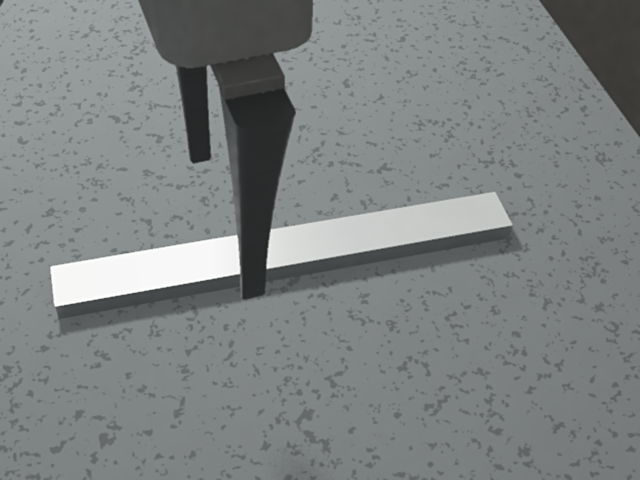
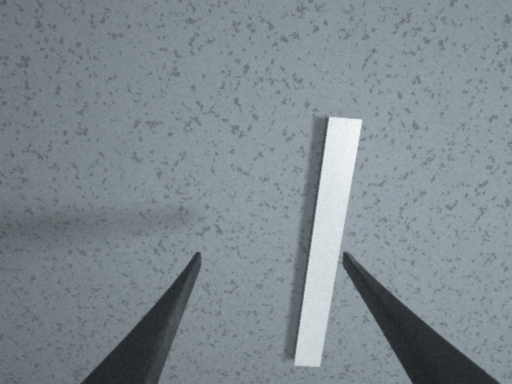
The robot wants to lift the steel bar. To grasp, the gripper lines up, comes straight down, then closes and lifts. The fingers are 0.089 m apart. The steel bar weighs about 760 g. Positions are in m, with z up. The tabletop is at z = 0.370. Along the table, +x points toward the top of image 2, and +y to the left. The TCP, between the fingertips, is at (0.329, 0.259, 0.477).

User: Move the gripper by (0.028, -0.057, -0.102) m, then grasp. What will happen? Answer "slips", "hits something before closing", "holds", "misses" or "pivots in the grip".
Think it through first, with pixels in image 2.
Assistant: Open fingertips: (279, 180) and (371, 180)
Their height above the table: 0.005 m
Way in: clear.
The fingers overlap it by 0.007 m from their tips.
Width at the pads: 0.028 m
Once gripped, the pads press on it head-on.
Weight: about 760 g
Center of mass: (322, 254), 0.079 m horizontally from the middle of where it's gripped
That's more twist than the pads can resist.
Answer: pivots in the grip
